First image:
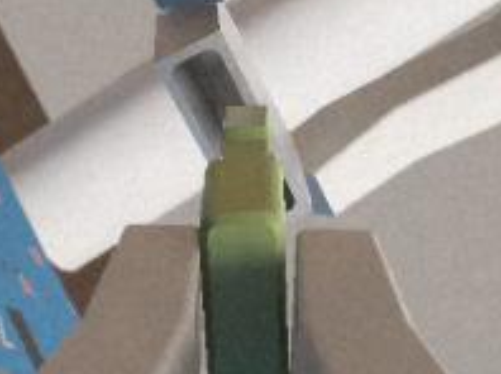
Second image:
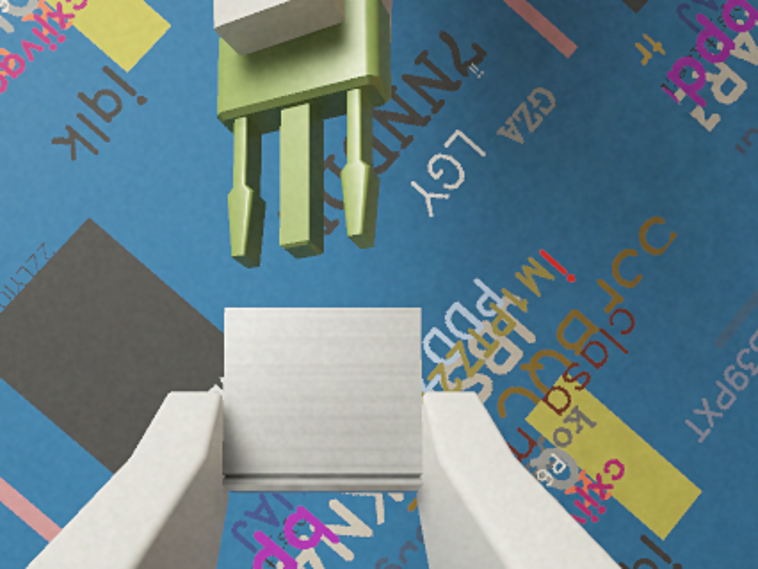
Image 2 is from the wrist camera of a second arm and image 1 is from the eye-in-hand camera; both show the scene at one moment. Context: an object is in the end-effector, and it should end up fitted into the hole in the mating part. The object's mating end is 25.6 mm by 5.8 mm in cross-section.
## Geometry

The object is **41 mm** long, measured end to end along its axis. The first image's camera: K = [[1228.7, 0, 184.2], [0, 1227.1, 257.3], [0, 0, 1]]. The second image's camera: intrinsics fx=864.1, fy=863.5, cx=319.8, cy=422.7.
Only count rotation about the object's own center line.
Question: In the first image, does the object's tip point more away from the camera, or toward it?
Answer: away

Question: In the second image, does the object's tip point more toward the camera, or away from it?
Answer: toward

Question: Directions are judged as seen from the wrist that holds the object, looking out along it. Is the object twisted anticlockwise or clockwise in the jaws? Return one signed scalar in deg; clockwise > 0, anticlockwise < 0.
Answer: -4
